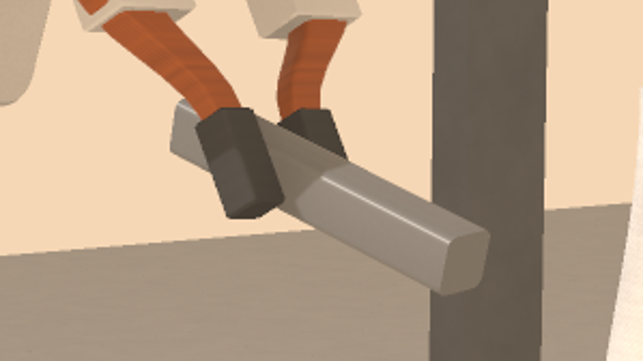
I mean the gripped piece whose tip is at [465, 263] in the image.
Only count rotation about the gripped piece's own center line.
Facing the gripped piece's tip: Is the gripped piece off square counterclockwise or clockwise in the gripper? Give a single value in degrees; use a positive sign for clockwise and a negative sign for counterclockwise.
-8

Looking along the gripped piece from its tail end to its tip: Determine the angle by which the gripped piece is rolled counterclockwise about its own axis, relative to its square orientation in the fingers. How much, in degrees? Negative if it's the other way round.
-8
